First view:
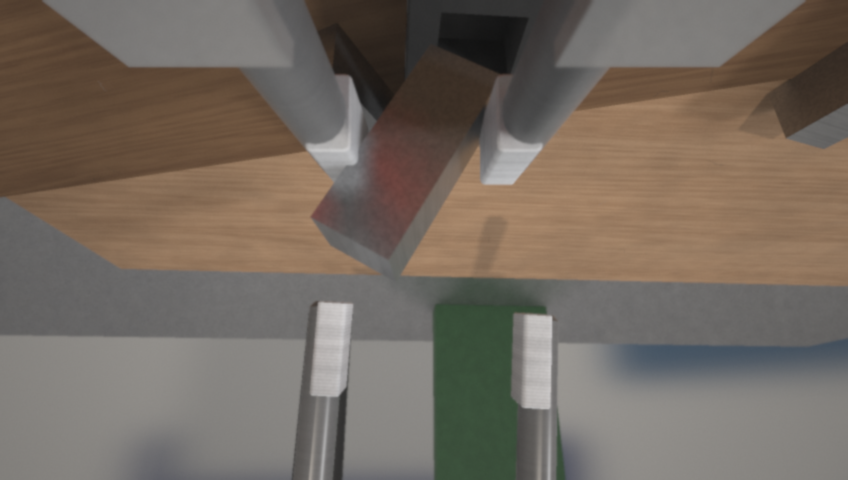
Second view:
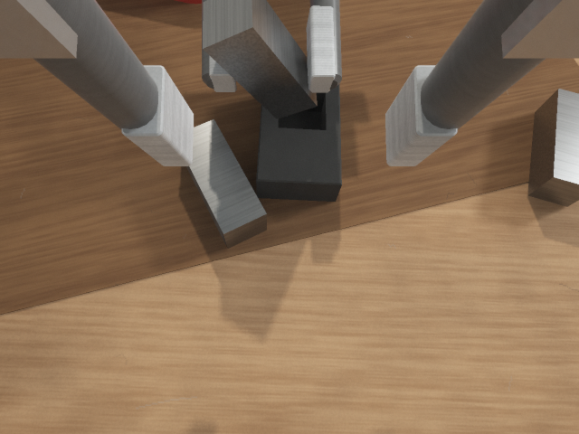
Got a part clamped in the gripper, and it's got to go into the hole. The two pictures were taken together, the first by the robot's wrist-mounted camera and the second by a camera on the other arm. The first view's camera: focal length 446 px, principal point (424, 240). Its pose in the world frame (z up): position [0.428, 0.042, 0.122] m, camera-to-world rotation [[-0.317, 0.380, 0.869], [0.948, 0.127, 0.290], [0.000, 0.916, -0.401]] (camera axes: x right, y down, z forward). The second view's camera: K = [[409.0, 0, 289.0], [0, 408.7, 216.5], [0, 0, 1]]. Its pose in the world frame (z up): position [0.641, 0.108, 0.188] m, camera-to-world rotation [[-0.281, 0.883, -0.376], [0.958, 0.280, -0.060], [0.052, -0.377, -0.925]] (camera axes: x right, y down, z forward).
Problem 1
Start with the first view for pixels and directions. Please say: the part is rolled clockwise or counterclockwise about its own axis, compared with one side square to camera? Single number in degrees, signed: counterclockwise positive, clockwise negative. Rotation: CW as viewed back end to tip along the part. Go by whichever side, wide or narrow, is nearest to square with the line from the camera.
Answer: 17

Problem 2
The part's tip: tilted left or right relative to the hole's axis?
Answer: right

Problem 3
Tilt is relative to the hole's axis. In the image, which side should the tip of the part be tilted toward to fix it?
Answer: Left

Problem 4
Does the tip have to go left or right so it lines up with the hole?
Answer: right

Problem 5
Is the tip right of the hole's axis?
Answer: no

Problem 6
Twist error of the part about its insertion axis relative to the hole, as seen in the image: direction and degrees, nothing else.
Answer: counterclockwise 4°

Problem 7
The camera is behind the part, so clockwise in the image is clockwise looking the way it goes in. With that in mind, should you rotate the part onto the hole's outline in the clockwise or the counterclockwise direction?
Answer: Rotate it in the clockwise direction.

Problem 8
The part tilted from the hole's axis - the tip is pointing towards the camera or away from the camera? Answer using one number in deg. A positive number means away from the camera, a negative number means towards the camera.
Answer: -1
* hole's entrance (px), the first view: (477, 49)
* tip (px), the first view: (463, 85)
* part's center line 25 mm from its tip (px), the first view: (419, 154)
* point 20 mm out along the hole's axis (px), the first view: (481, 104)
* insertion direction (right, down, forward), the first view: [0.00, -0.92, 0.40]
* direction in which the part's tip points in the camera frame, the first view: [0.50, -0.83, 0.27]
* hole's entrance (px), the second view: (302, 109)
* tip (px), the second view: (295, 93)
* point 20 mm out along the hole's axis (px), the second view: (306, 81)
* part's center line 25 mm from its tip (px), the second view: (269, 63)
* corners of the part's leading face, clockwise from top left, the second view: (274, 81), (314, 67), (317, 106), (276, 119)
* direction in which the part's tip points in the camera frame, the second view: [0.45, 0.24, 0.86]
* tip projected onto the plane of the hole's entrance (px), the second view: (293, 110)
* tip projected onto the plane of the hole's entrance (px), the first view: (461, 51)

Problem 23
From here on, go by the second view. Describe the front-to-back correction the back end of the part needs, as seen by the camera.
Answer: Leaning away from the camera

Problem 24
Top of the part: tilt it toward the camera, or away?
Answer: Away
